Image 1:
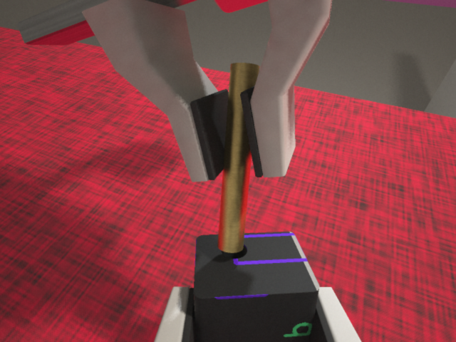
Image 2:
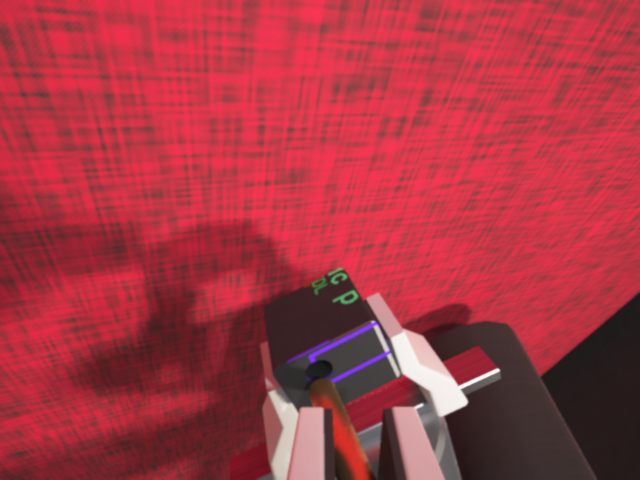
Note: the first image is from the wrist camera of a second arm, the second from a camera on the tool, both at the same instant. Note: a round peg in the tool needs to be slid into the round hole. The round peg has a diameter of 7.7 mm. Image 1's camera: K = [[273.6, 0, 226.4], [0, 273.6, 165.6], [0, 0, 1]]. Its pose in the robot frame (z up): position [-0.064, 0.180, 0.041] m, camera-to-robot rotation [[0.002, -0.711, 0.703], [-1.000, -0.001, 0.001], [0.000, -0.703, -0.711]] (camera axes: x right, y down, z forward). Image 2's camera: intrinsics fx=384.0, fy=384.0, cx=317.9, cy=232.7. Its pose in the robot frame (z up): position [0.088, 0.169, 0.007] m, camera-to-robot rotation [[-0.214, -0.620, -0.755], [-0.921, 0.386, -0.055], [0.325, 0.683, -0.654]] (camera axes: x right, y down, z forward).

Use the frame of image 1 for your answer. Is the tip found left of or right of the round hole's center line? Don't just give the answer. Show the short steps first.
Tip at (230, 246), round hole at (234, 249)
Gap along the axis ≈ 4.0 mm
Pushed straight in, it lands at (230, 257)
Its miss has a component of 3.9 px left
Scale that way ≈ 3.25 px/mm
Offset = 3.9 / 3.25 = 1.2 mm
=> Left
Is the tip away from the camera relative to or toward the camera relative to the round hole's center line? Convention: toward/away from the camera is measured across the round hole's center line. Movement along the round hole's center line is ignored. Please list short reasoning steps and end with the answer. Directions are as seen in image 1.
Image 1: tip at (230, 246), round hole at (234, 249)
Image 2: tip at (322, 390), round hole at (319, 371)
Let g be the gap along the axis, d the offset away from image 1's camera, and s the offset to the right in image 1
s ≈ -1.2 mm
In image 1 it looks 0.9 mm out along the axis: 0.77 g + 0.64 d + 0.01 s = 0.9
In image 2 it looks 5.3 mm out along the axis: 0.71 g - 0.71 d - 0.06 s = 5.3
Solving: g = 4.0 mm, d = -3.4 mm
=> Toward
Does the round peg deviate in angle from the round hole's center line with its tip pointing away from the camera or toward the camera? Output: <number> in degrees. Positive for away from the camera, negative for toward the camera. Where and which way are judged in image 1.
-12
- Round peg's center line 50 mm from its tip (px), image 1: (244, 70)
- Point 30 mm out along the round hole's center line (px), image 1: (235, 160)
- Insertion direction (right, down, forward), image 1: [0.00, 0.92, 0.39]
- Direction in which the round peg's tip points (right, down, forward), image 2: [-0.21, -0.18, 0.96]
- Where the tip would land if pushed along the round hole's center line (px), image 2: (319, 380)
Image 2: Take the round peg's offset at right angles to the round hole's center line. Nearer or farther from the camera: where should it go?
nearer
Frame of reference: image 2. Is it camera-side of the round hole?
No.
